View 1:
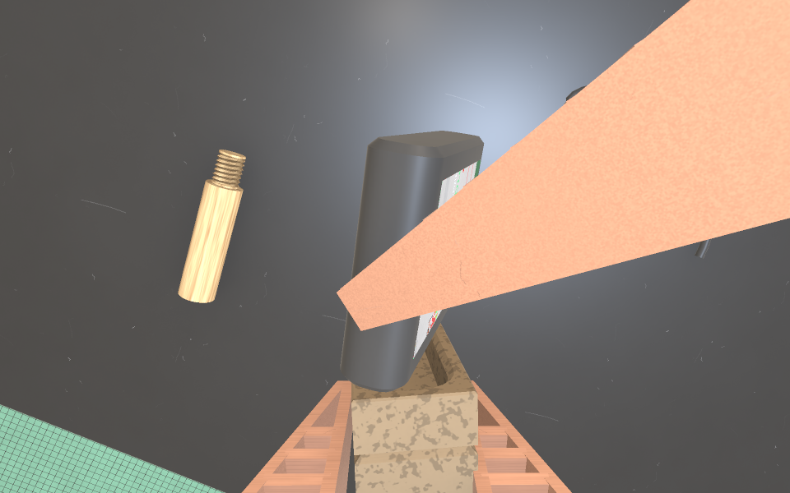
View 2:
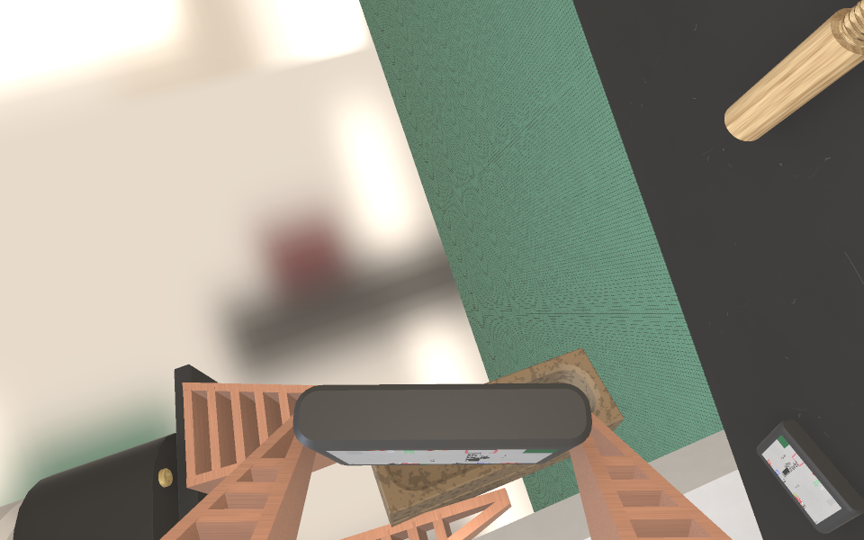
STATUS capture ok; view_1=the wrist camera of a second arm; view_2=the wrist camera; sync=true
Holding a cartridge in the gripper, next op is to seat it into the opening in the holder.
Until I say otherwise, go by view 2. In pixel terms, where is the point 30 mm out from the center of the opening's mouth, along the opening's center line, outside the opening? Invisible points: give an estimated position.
(509, 377)
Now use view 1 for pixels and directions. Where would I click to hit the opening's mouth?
(398, 332)
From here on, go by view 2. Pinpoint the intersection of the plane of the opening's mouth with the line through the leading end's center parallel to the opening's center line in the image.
(441, 448)
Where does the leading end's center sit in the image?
(442, 440)
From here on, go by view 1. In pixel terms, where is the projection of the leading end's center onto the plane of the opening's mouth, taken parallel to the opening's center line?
(410, 357)
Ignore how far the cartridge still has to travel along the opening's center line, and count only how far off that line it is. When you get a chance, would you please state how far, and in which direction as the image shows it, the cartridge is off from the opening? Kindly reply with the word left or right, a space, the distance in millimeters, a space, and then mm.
right 2.6 mm
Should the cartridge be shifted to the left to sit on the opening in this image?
Yes
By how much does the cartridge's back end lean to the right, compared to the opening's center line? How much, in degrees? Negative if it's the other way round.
+10
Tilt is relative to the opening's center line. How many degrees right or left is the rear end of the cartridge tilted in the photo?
10° right.
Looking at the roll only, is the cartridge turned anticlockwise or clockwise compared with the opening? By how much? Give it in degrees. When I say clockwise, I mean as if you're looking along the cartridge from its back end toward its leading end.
21° clockwise
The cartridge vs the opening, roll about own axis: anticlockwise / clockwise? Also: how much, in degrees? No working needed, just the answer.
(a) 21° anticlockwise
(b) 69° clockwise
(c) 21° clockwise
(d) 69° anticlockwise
c
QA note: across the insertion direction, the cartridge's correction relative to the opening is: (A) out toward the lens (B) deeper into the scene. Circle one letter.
B
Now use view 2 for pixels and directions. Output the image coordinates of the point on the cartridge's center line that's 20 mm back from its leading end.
(442, 429)
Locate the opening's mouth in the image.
(494, 423)
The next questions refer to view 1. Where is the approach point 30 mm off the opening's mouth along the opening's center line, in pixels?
(394, 210)
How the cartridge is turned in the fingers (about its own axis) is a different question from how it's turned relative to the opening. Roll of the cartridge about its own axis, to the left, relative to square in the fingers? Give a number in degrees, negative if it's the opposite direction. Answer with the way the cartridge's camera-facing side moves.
0
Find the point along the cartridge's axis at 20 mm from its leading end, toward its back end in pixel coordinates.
(423, 237)
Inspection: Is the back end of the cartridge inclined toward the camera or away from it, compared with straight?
The back end is inclined 5° toward the camera.
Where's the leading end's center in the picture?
(409, 327)
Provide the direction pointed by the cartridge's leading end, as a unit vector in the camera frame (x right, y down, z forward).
[-0.14, 0.95, 0.26]
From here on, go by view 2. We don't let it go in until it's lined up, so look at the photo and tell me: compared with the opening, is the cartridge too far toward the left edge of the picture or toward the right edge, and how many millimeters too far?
Toward the left edge, 12.2 mm
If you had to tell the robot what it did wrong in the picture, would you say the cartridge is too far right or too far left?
I'd say it's too far left.
